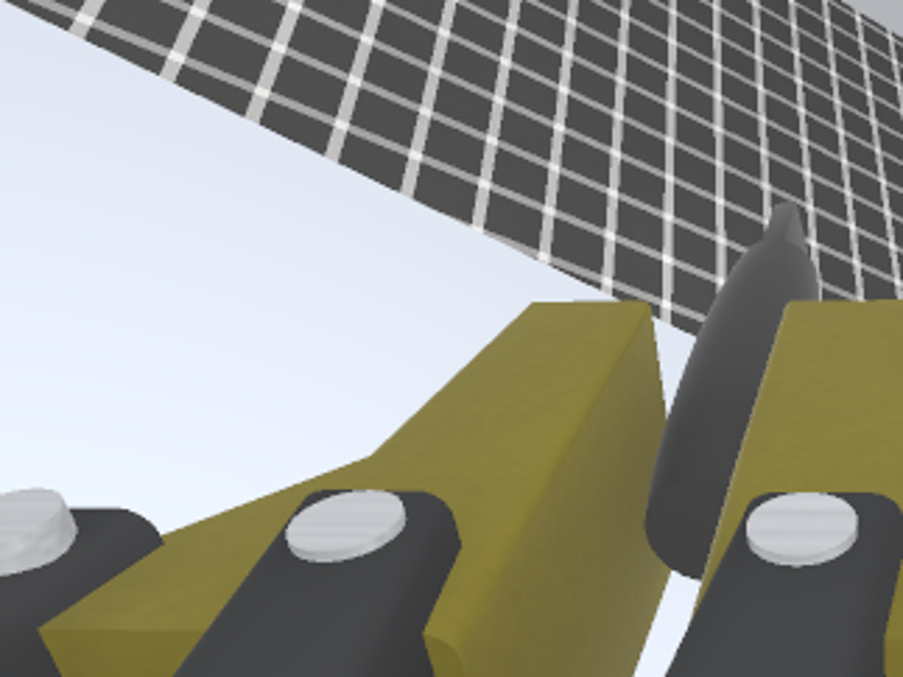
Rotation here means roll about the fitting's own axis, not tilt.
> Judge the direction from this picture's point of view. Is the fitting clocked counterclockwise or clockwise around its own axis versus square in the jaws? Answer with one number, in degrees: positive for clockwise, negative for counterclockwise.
-9.2
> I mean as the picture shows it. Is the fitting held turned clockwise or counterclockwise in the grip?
Counterclockwise
